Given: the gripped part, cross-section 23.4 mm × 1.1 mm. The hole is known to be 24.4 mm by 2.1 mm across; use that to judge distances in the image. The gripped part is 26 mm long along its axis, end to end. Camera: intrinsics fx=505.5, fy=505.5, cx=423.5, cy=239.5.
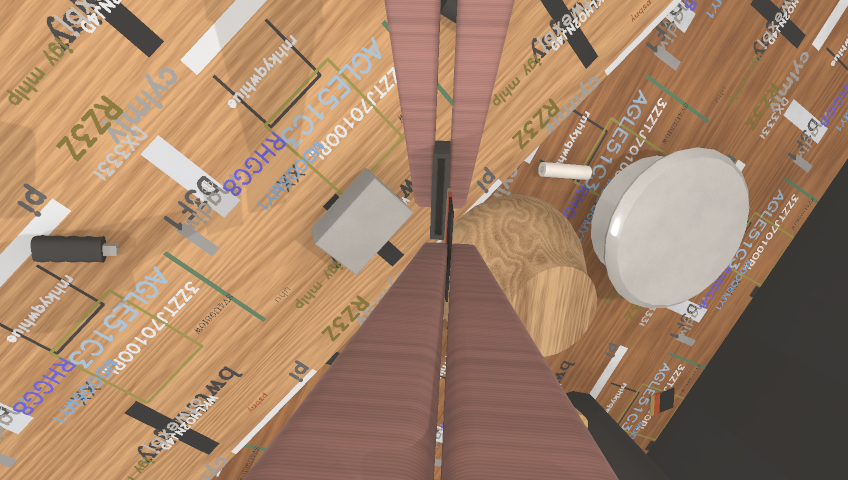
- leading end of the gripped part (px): [446, 227]
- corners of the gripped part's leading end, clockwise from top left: [447, 188], [451, 188], [446, 264], [442, 264]
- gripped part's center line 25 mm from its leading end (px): [449, 257]
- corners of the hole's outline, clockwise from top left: [437, 159], [444, 159], [441, 235], [434, 234]
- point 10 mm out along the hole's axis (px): [438, 207]
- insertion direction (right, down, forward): [0.05, -0.36, 0.93]
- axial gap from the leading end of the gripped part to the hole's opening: 10.4 mm
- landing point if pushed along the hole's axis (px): [447, 216]
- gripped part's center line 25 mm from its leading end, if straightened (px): [445, 260]

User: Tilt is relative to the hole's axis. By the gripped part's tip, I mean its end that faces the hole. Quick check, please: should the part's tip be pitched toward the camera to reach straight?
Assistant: Yes

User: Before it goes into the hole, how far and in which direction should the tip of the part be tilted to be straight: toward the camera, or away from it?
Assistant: 2° toward the camera

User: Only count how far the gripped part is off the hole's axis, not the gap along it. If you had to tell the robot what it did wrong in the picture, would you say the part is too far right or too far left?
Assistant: I'd say it's too far right.

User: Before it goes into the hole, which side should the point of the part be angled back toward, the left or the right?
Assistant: It should be angled back toward the right.

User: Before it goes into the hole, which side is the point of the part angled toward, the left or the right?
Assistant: It's angled toward the left.

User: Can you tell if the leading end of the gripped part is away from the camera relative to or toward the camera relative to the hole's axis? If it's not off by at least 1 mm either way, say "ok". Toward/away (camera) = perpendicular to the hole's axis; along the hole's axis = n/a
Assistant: away

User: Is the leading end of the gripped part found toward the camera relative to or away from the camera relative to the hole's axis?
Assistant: away

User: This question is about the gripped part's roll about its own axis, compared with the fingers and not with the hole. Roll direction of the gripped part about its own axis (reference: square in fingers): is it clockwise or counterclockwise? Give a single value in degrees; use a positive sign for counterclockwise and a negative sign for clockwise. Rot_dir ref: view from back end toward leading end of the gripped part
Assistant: -1
